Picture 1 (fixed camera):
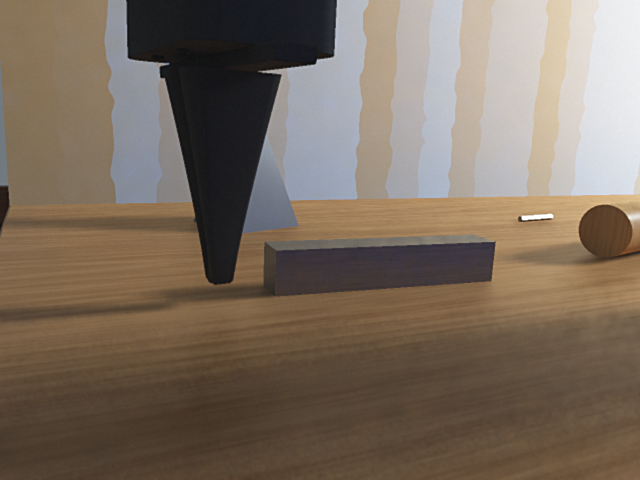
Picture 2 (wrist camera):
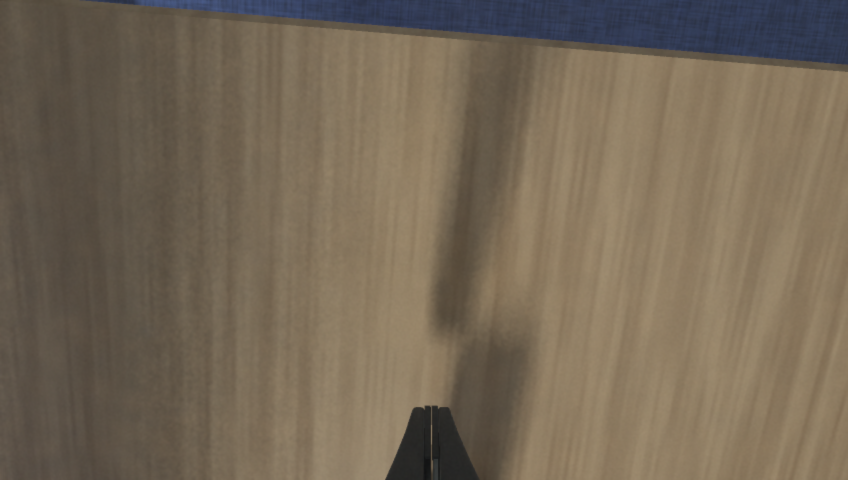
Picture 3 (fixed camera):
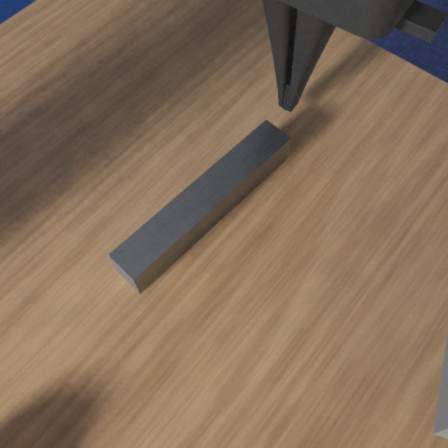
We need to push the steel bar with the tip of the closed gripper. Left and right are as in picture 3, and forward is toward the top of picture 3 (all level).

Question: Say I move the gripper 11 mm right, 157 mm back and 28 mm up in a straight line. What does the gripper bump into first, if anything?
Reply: The steel bar
